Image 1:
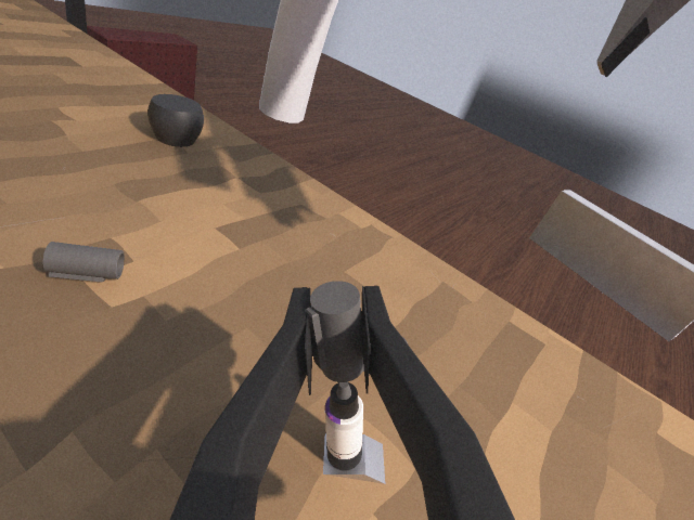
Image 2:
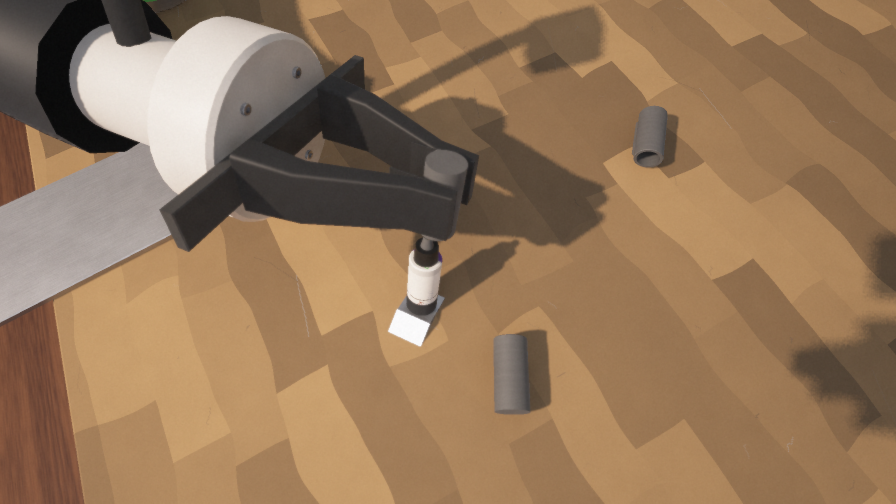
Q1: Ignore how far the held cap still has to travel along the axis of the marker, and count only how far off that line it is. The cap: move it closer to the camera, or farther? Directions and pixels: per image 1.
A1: Closer

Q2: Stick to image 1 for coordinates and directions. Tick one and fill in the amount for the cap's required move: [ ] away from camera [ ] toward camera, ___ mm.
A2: Toward camera, 4 mm

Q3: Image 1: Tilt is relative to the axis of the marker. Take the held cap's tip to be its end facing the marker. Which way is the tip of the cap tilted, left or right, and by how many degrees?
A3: Right, 4 degrees

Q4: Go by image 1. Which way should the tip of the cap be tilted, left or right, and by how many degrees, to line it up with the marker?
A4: Left, 4 degrees

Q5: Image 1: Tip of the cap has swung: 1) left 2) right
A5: 2
